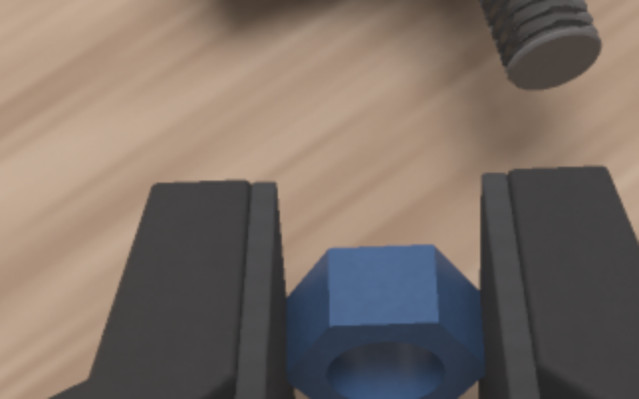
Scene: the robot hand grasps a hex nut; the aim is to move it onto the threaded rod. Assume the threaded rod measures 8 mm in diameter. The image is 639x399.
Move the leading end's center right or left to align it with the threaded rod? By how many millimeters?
18.0 mm right
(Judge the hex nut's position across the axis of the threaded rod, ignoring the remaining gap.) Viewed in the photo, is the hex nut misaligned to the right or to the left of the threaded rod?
Left
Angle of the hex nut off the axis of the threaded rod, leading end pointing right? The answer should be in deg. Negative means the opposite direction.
12
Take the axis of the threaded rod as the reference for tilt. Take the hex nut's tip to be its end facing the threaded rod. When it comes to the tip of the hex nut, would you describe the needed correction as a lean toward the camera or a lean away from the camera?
Toward
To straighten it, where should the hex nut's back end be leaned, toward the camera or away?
It should be leaned away from the camera.
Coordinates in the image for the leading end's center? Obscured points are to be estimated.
(382, 295)
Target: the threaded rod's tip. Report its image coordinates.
(555, 63)
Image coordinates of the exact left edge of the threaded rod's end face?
(508, 80)
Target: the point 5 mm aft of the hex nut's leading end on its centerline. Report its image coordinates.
(385, 352)
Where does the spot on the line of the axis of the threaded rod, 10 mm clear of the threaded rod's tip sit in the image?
(597, 171)
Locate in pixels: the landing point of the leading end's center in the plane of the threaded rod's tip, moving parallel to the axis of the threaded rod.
(329, 124)
